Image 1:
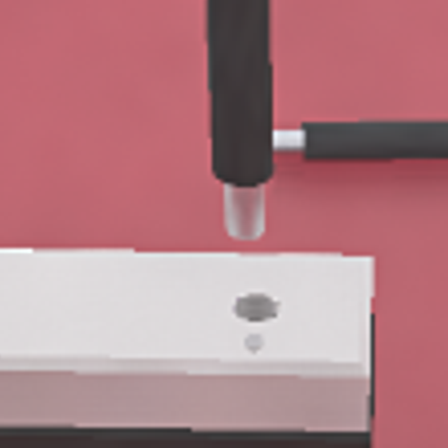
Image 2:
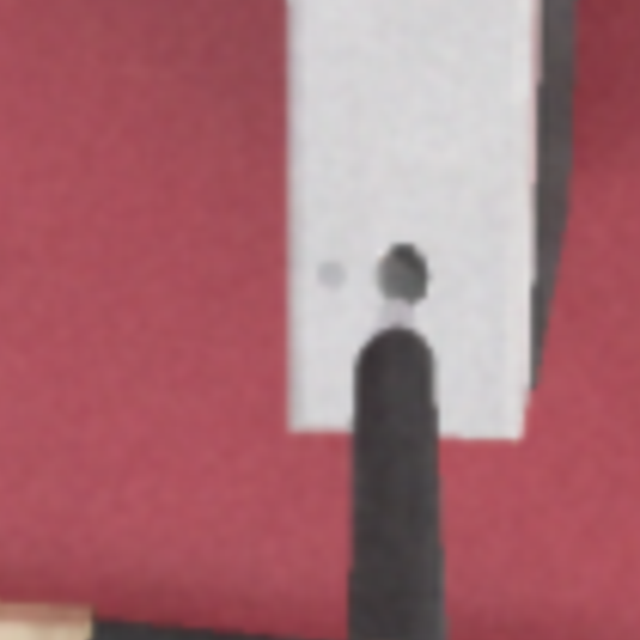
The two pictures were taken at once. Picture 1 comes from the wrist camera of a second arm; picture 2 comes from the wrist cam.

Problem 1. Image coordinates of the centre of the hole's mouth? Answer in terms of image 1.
x=256, y=307

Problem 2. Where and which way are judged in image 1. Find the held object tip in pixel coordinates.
x=244, y=231

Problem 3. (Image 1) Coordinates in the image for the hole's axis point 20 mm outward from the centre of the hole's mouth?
x=252, y=174

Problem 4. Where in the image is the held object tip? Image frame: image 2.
x=393, y=325

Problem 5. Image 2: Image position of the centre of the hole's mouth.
x=402, y=277

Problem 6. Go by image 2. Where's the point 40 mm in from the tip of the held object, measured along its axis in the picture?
x=396, y=607

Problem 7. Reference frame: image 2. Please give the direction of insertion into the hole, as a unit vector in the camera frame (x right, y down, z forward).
[0.07, -0.41, 0.91]

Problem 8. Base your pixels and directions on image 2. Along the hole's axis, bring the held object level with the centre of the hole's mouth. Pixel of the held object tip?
x=412, y=264

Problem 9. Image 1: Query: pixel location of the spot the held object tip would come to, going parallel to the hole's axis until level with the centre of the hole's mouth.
x=247, y=302

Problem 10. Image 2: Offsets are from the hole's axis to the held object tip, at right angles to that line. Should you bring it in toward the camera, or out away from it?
Out away from it

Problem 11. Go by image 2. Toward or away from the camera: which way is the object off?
Toward the camera

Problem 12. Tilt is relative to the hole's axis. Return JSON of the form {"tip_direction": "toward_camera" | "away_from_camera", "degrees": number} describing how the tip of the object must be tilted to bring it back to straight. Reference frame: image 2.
{"tip_direction": "toward_camera", "degrees": 2}

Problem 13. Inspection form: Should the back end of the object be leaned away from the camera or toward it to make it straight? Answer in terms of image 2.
The back end should be leaned 2° away from the camera.

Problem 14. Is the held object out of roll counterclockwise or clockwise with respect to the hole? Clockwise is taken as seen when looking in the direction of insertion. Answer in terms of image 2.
Clockwise

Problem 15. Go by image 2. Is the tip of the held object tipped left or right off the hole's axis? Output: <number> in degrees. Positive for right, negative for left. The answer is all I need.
-6

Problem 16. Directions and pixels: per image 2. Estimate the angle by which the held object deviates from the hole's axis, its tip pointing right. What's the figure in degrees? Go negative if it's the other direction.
-6

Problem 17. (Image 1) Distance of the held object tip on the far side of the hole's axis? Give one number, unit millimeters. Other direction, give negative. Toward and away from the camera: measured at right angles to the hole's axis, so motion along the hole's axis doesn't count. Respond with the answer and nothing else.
0.7
